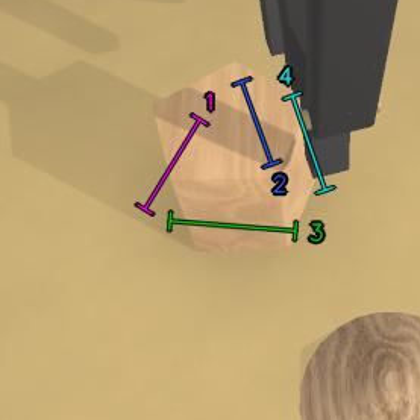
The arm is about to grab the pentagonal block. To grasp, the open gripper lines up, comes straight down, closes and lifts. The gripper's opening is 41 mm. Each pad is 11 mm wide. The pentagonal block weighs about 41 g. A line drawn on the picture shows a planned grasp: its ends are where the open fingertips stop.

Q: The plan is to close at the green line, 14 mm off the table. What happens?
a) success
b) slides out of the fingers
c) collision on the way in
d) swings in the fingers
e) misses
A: a
